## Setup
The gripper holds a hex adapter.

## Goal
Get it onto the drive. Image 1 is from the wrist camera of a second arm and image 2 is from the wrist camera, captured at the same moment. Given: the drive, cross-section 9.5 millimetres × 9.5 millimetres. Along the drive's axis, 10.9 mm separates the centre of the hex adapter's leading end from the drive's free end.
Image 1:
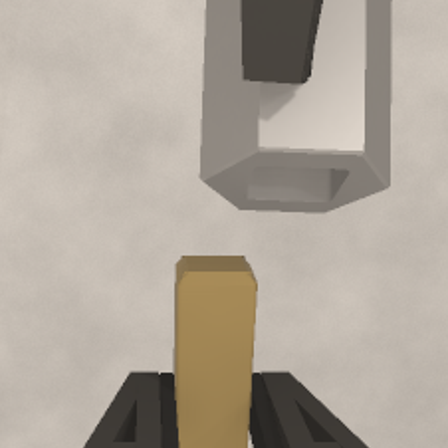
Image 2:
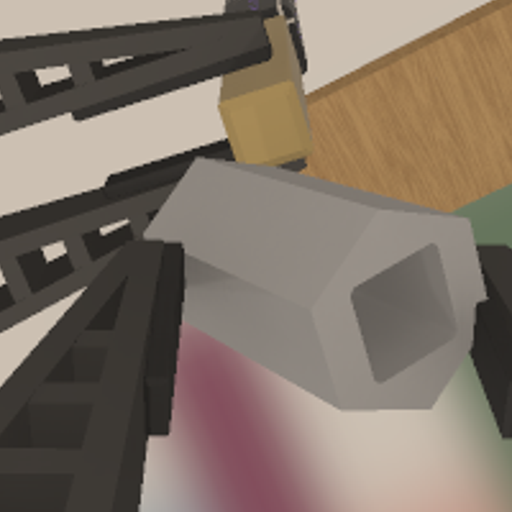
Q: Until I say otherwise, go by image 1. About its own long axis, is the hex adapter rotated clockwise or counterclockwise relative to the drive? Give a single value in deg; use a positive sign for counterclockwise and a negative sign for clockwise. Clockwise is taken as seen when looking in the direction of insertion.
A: -1
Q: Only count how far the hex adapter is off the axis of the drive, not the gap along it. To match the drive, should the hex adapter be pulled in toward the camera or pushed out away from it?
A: Pushed out
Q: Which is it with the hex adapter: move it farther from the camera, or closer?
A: Move it farther from the camera, 6.6 mm.
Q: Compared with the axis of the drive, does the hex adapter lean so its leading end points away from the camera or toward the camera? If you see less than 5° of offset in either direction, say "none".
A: Toward
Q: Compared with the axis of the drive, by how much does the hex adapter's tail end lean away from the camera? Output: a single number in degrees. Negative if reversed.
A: 32
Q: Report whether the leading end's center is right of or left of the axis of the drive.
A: Right
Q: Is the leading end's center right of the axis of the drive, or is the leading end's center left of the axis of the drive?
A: Right
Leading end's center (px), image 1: [294, 185]
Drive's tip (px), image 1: [215, 263]
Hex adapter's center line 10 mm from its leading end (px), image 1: [296, 97]
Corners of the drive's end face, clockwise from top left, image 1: [181, 254], [244, 254], [251, 273], [184, 273]
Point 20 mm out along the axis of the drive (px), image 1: [221, 89]
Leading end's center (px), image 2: [223, 239]
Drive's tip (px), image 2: [266, 131]
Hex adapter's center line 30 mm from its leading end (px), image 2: [384, 304]
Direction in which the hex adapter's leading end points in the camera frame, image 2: [-0.51, -0.25, 0.82]
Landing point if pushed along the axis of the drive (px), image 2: [226, 207]
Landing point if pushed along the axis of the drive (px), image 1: [287, 282]
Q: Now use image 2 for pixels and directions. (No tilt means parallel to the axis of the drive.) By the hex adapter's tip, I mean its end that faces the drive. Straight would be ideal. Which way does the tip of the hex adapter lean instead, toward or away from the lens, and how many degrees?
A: Away from the lens, 9°
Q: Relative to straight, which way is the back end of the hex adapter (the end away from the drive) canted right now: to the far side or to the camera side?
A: Camera side
